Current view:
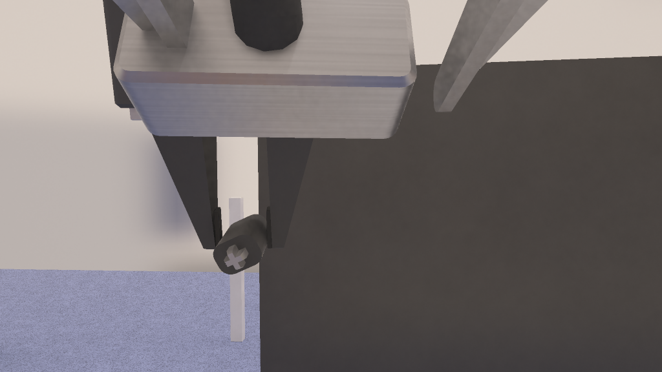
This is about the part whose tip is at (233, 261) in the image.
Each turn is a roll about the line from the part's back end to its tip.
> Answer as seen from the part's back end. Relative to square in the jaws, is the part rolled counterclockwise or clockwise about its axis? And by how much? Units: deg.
26° clockwise

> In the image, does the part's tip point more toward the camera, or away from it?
toward

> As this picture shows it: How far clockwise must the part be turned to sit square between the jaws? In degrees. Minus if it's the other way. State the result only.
26
